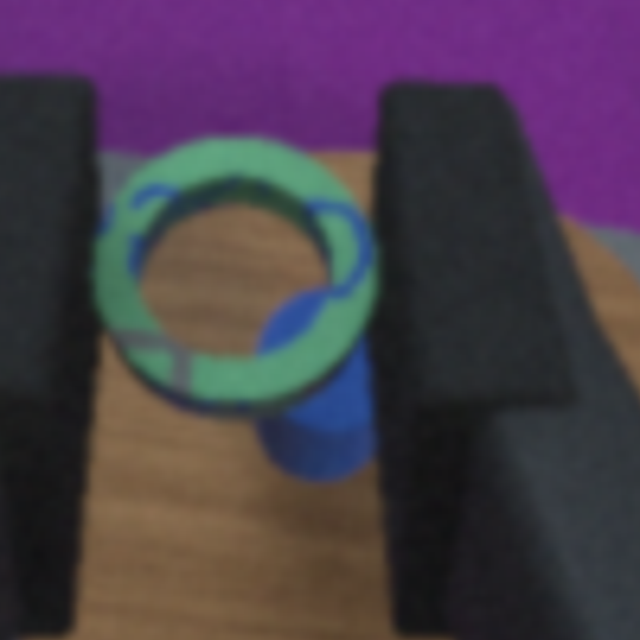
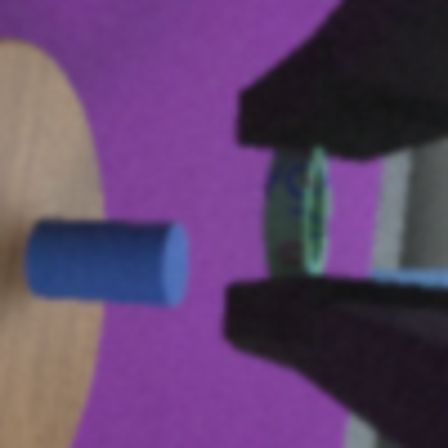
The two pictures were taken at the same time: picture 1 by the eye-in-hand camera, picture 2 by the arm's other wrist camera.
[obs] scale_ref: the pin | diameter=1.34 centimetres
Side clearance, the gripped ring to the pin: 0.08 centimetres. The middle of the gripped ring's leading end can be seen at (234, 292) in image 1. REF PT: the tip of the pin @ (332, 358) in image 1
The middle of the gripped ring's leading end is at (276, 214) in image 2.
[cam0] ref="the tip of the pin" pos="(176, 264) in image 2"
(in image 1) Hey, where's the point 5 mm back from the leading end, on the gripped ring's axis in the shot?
(234, 271)

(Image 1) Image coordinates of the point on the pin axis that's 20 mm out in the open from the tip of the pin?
(348, 286)

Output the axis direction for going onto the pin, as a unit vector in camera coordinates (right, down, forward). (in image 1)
[-0.11, 0.37, 0.92]

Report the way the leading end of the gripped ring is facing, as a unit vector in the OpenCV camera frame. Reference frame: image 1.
[-0.11, 0.38, 0.92]

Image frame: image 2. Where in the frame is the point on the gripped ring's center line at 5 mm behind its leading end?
(308, 215)

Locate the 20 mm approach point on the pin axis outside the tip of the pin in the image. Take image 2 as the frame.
(301, 271)

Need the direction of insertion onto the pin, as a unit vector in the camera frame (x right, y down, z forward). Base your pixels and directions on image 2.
[-0.96, -0.06, 0.29]

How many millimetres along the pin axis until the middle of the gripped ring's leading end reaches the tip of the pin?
15 mm

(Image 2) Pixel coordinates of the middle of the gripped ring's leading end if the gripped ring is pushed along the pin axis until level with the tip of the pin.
(182, 210)

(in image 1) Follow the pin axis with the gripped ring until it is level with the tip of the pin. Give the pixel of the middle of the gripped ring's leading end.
(234, 347)

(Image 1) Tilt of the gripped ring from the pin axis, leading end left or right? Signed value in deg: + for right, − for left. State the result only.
0

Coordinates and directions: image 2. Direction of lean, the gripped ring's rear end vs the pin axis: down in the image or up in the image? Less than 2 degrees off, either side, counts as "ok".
ok
